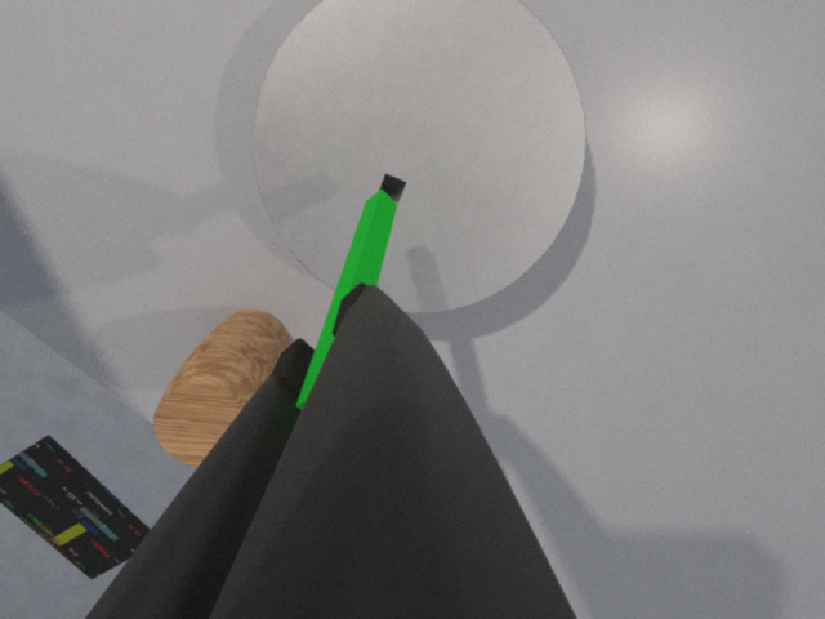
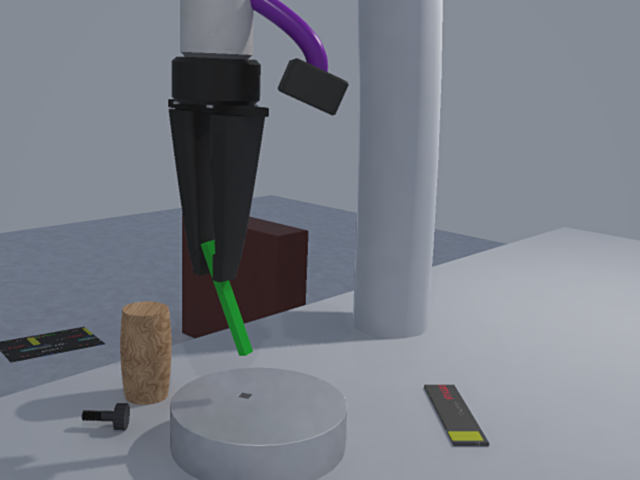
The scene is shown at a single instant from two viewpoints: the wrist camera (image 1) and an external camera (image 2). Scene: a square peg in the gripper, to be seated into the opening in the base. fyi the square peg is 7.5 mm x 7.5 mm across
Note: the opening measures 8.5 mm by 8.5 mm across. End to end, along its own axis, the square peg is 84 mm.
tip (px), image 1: [381, 203]
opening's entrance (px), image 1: [392, 188]
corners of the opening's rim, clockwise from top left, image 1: [385, 173], [406, 182], [398, 203], [377, 194]
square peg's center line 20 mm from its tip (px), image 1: [371, 237]
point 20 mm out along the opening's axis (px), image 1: [391, 198]
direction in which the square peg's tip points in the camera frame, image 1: [0.11, -0.66, 0.74]
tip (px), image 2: [246, 353]
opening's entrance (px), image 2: [244, 395]
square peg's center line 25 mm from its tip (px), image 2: [235, 321]
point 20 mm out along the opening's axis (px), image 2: [245, 369]
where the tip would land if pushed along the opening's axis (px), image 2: [245, 393]
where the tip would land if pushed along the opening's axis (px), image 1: [384, 187]

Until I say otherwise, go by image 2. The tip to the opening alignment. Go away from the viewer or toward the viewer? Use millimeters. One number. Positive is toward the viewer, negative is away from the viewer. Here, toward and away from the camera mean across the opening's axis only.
2.9

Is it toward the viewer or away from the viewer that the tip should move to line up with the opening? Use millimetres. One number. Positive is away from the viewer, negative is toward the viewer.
-2.9

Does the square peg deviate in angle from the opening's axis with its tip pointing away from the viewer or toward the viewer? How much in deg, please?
8 deg toward

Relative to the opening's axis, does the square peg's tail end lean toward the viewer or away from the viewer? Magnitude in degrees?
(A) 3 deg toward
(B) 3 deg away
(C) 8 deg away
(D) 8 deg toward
C

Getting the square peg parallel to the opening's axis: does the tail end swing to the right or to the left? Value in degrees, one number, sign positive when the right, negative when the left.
20

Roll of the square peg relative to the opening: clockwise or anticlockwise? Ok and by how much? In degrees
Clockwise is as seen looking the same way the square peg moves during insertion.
25 deg clockwise

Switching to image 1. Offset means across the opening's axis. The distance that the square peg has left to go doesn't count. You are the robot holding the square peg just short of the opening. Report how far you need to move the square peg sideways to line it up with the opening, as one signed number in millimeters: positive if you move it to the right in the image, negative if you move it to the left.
+2.9 mm

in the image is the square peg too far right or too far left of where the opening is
too far left
